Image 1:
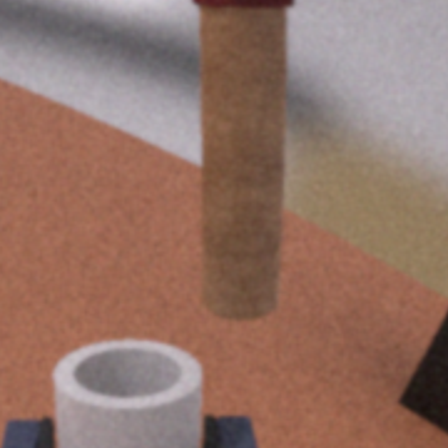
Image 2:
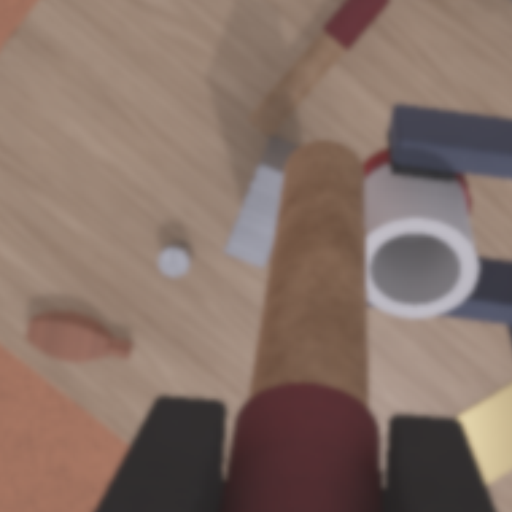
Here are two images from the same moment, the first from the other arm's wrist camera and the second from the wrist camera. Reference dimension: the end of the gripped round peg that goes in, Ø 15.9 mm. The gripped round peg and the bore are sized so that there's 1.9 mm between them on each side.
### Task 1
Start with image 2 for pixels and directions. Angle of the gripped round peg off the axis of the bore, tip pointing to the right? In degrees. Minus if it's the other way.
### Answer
-1

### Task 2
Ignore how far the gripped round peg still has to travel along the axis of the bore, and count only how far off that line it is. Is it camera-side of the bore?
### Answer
Yes.

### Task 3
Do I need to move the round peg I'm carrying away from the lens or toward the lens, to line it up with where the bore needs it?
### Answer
I need to move it away from the lens.

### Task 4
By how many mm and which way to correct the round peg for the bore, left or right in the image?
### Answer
18.8 mm right

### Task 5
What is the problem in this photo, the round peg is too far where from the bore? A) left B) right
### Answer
A

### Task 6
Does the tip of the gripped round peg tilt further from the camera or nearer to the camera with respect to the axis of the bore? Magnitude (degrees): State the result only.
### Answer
Nearer, 2°

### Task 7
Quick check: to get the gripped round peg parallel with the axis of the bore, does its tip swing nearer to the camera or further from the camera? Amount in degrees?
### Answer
Further, 2°
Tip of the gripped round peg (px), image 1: (239, 308)
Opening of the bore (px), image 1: (127, 371)
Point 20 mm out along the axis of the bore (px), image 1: (126, 268)
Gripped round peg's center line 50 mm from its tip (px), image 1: (243, 64)
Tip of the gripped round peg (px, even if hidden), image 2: (324, 170)
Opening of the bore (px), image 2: (414, 270)
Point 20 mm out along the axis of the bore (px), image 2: (420, 335)
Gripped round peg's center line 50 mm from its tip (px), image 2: (311, 361)
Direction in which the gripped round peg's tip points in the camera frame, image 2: [0.06, -0.48, 0.88]
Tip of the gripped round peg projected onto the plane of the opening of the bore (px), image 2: (325, 163)
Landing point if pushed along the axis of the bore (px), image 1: (239, 320)

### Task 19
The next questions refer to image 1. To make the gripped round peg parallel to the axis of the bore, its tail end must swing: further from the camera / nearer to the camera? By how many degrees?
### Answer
Further, 2°

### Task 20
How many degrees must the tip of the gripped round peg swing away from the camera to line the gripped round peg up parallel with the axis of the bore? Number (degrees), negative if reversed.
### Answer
-2
